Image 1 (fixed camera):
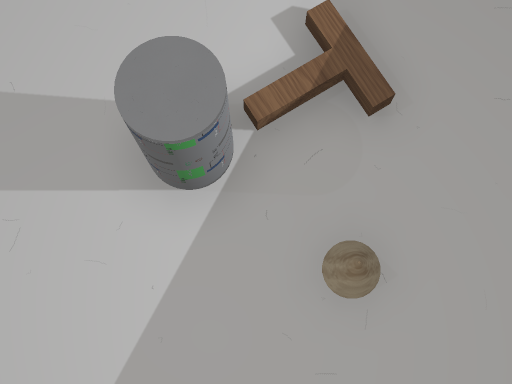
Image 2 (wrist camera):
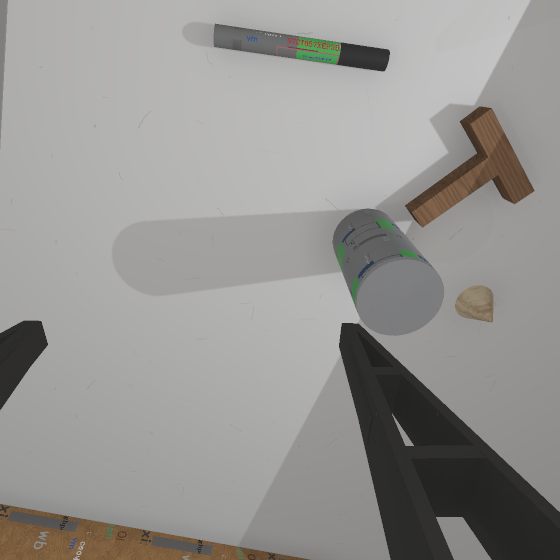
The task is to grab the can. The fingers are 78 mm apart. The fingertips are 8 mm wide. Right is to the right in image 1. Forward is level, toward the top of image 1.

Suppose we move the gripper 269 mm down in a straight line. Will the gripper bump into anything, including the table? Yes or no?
No
